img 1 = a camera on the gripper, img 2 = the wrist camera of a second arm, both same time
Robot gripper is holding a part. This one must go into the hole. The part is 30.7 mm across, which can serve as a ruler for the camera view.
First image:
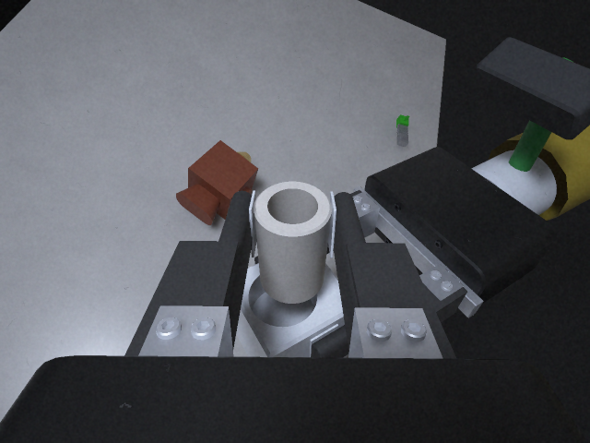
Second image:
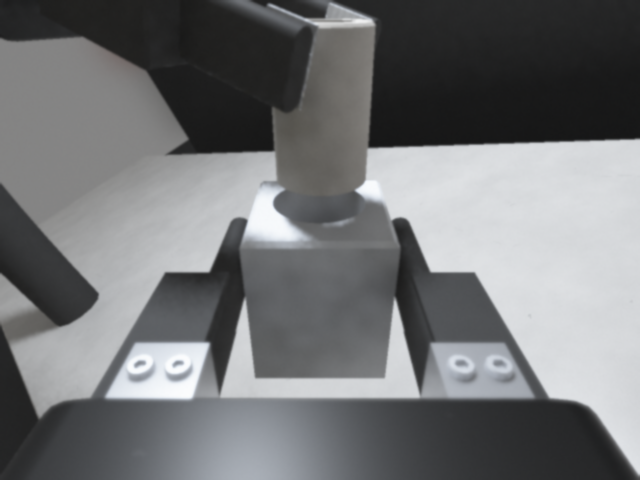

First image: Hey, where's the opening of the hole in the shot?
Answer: [282, 295]
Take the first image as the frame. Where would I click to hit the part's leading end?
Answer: [292, 275]
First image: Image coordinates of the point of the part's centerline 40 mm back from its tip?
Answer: [292, 218]
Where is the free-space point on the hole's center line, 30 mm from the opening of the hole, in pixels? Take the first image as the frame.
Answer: [282, 258]
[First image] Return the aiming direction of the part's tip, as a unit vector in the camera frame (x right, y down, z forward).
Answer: [-0.01, 0.68, 0.73]
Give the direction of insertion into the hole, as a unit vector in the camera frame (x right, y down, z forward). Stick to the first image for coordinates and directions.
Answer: [-0.01, 0.68, 0.73]
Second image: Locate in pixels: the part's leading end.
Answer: [321, 177]
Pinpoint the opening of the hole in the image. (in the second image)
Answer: [319, 201]
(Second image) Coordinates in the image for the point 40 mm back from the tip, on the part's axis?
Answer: [321, 50]
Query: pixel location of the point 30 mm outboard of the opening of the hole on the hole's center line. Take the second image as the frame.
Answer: [318, 119]
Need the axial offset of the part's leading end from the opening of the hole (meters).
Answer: 0.012 m
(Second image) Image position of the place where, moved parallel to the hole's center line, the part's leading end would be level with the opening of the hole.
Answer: [321, 208]
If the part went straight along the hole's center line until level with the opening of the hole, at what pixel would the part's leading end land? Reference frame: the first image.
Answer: [291, 289]
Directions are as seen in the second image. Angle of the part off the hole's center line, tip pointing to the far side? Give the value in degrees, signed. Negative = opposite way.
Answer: 0
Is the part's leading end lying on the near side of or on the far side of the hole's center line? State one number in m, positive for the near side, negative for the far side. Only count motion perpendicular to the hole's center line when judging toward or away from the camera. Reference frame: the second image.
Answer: 0.006
